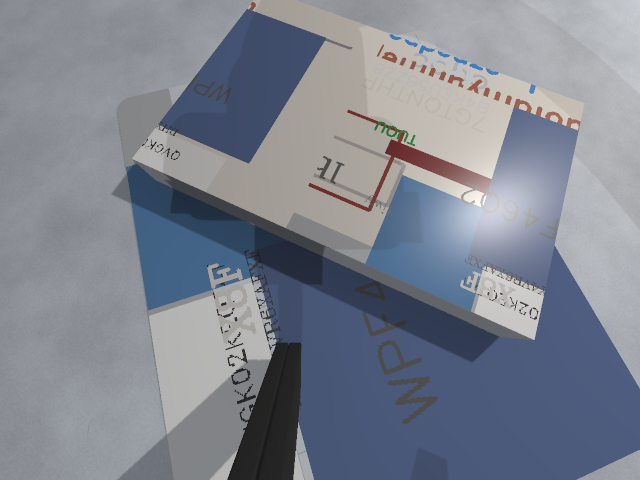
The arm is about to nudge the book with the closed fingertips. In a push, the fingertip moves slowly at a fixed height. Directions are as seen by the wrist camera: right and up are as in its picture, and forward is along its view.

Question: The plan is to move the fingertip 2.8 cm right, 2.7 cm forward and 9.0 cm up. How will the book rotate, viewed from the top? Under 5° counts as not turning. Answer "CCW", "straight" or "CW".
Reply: straight
